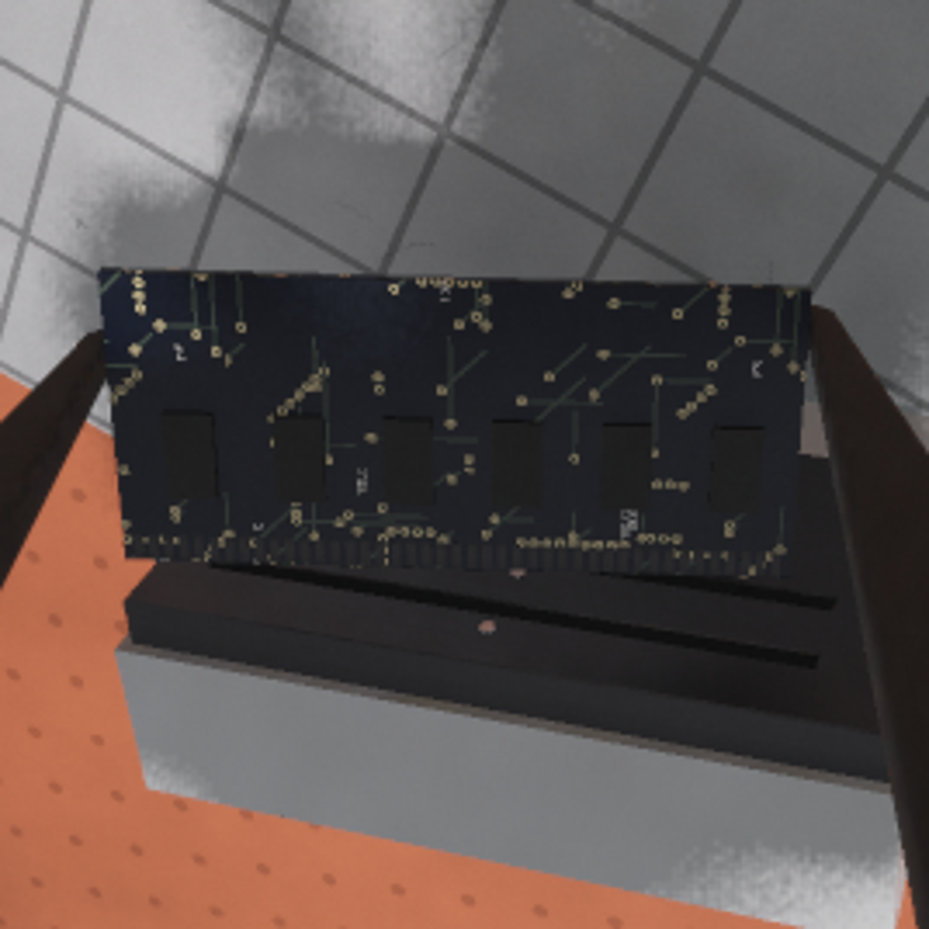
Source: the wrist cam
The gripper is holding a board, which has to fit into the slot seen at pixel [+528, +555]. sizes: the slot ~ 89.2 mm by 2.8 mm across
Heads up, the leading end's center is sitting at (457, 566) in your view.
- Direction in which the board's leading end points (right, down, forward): [-0.02, 0.92, 0.38]
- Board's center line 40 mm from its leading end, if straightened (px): (429, 301)
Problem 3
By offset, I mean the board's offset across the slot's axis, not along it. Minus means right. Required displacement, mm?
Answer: -9.9 mm
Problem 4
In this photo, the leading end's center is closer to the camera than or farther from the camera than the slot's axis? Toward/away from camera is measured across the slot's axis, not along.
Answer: Closer
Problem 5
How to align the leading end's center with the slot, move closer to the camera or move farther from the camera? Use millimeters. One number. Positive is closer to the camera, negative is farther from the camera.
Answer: -16.6
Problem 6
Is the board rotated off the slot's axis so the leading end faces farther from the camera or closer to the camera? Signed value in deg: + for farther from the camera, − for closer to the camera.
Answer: -6.9
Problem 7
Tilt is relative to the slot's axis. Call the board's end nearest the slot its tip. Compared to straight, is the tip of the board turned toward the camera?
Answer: Yes
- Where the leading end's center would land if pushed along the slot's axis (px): (464, 635)
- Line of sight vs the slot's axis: 53.3°
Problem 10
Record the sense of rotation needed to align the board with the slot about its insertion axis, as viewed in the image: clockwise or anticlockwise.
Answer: clockwise
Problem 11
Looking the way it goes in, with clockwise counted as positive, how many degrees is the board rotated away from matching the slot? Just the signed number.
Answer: -16.5
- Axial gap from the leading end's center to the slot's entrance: 11.7 mm
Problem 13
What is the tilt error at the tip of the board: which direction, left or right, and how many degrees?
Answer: Left, 4.5°
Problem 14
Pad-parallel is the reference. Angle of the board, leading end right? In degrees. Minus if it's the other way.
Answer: -3.6
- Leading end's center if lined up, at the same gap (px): (523, 489)
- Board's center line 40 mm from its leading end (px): (454, 283)
